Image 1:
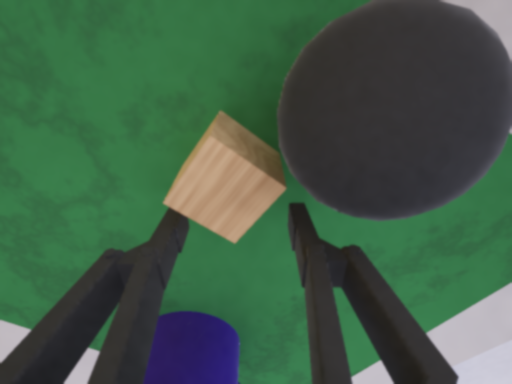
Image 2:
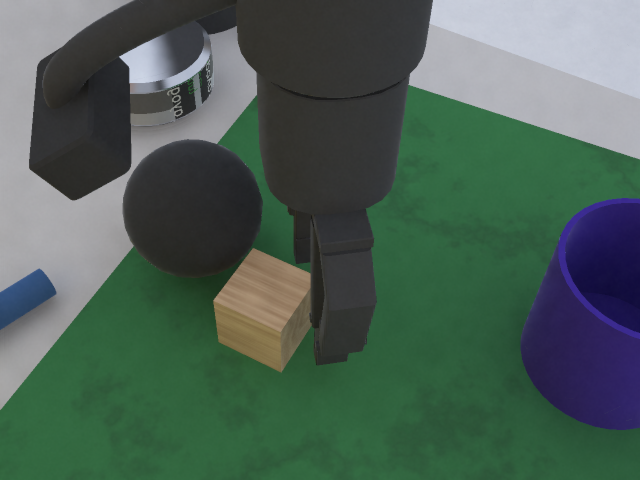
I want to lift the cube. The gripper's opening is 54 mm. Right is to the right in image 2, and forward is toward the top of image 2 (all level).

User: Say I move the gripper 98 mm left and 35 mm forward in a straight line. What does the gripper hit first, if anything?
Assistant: The cube
